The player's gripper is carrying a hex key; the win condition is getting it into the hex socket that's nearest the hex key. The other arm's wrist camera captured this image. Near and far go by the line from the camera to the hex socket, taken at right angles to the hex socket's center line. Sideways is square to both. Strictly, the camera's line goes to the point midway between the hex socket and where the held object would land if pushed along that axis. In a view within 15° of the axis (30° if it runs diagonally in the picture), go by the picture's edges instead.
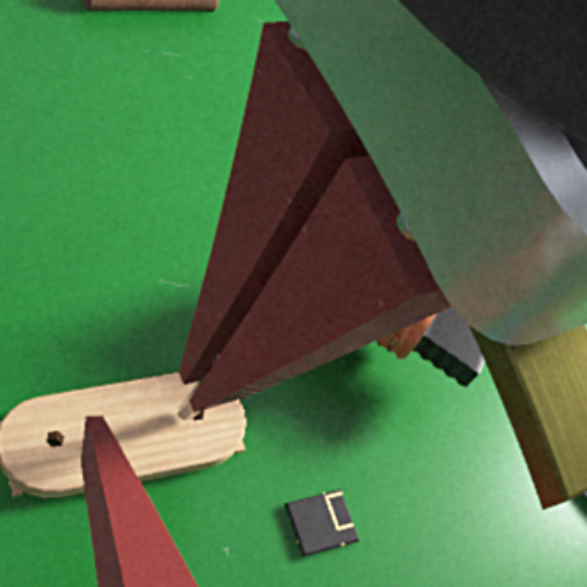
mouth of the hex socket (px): (196, 412)
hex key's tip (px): (185, 413)
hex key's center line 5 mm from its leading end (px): (189, 407)
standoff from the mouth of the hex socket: 2.1 mm
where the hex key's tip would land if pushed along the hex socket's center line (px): (183, 416)
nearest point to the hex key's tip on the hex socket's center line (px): (197, 409)
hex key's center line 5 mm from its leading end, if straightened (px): (188, 405)
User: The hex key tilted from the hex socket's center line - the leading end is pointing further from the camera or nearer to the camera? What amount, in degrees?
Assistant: Hard to tell from this view: somewhere between 12 degrees nearer and 16 degrees further. A closer look or another angle would help.
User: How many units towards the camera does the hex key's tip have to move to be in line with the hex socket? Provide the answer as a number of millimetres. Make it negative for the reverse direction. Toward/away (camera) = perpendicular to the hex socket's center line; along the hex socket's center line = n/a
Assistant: -3.0
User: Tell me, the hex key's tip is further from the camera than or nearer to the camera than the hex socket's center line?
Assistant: nearer
